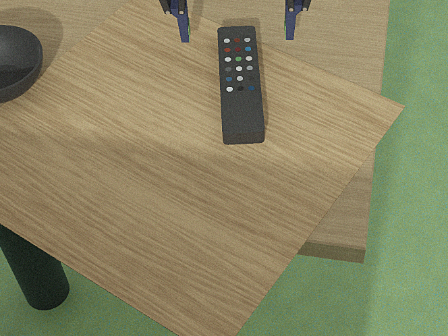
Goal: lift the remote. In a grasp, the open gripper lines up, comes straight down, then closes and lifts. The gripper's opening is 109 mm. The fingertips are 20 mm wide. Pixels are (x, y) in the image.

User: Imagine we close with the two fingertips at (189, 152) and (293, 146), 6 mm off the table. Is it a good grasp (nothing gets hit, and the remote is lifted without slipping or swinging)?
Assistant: No.
